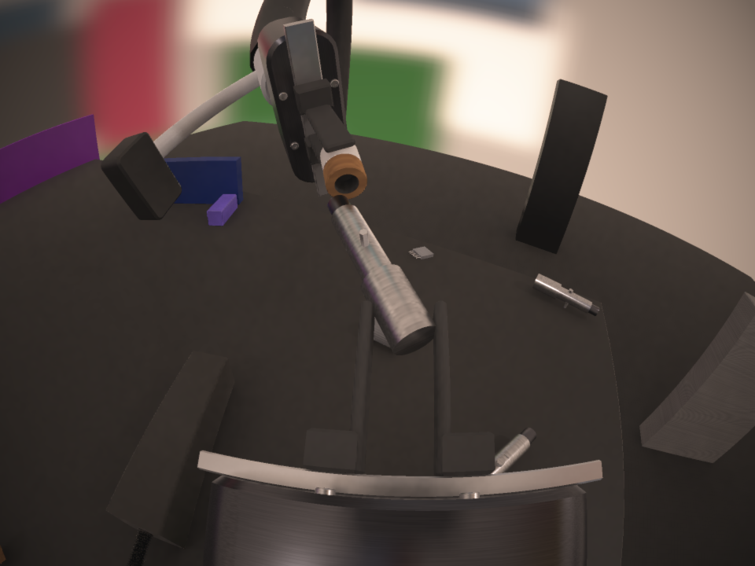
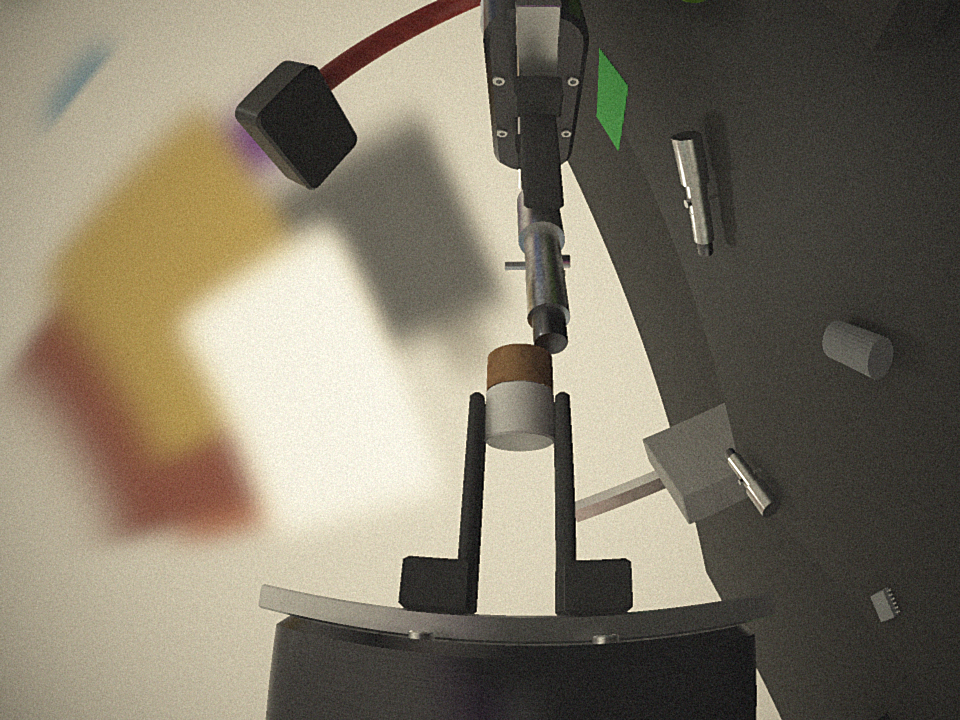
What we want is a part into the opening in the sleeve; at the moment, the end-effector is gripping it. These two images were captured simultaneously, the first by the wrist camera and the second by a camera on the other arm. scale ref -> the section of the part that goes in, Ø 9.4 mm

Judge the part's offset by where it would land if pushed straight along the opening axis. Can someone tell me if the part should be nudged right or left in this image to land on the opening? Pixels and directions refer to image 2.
It should be nudged left.
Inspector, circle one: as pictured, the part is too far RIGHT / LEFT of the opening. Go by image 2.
Right
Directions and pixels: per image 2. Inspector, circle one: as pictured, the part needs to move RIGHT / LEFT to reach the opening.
Left
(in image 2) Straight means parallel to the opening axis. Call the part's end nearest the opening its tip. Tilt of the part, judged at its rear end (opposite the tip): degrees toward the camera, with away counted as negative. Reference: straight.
-11°
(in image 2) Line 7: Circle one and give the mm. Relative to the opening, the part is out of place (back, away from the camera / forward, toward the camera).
Forward, toward the camera, 5.1 mm
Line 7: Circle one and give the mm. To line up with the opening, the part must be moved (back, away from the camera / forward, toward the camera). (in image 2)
Back, away from the camera, 5.1 mm
